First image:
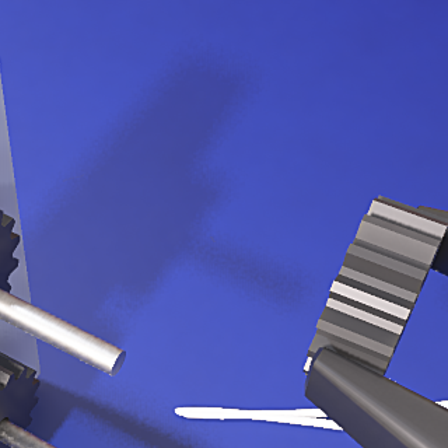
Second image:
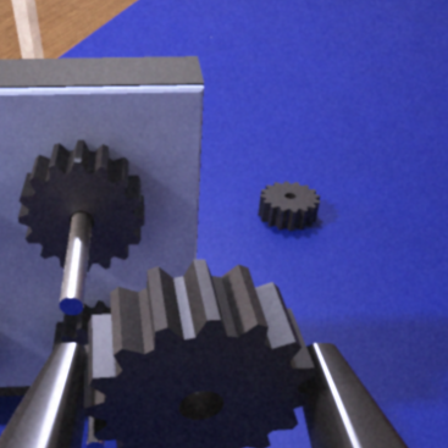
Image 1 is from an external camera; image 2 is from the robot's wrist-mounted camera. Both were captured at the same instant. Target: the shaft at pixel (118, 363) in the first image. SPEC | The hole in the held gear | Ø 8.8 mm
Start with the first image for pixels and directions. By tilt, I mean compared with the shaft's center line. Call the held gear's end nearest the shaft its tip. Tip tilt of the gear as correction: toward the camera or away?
As correction, the tip should be tilted 2° away from the camera.
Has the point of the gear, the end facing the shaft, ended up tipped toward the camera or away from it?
Toward the camera
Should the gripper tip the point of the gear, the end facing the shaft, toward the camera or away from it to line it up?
Away from it
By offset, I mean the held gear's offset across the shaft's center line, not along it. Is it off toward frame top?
Yes
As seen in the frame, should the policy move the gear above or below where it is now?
Below
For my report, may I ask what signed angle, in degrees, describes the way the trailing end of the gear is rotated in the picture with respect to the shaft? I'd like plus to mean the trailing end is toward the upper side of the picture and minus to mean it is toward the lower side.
+3°
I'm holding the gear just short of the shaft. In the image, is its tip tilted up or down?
Down
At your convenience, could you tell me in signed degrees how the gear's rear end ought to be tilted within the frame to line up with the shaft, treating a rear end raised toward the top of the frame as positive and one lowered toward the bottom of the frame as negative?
-3°
